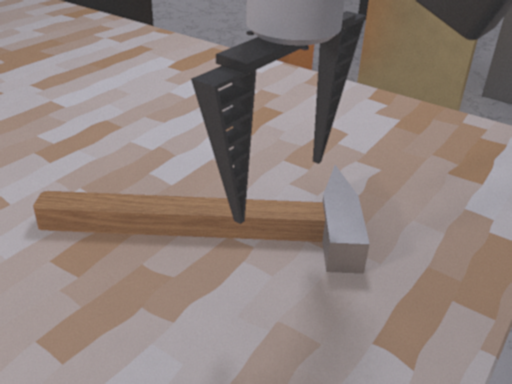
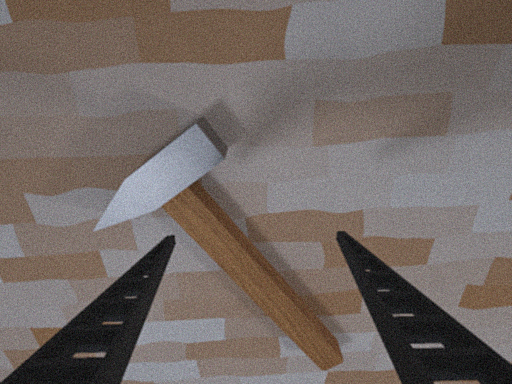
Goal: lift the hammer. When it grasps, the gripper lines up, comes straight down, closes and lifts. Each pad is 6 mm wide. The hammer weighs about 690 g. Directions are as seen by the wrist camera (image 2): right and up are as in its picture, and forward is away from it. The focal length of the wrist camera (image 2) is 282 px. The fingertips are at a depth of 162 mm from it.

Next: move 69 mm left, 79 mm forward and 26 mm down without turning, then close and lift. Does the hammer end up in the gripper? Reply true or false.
false
